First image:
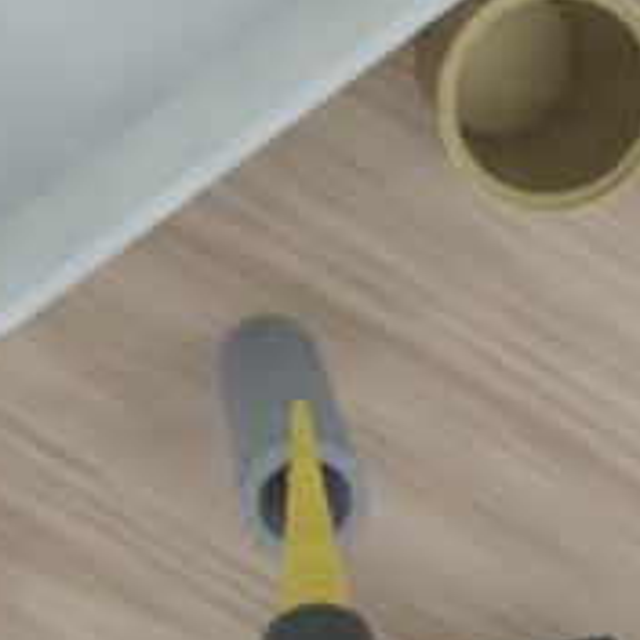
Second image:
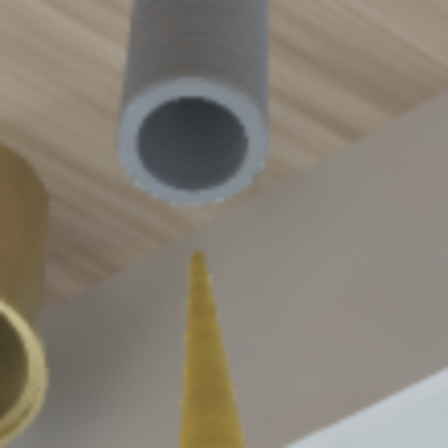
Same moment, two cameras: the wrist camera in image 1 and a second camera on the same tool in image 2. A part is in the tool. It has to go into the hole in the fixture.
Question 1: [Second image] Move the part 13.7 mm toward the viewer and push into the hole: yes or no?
No. Tilt the part's rear end 3.3 degrees to the left and 8.2 degrees away from the viewer, pivoting on its tip. Then make that move, and guide it straight in.
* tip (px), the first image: (300, 404)
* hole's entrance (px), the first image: (305, 503)
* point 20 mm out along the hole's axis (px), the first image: (322, 570)
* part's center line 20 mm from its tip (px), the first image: (306, 486)
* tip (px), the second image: (197, 257)
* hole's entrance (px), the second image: (192, 144)
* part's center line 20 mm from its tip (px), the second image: (204, 347)
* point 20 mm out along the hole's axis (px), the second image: (185, 252)
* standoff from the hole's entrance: 1.4 mm
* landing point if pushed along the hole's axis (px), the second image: (198, 249)
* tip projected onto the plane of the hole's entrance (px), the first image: (298, 400)
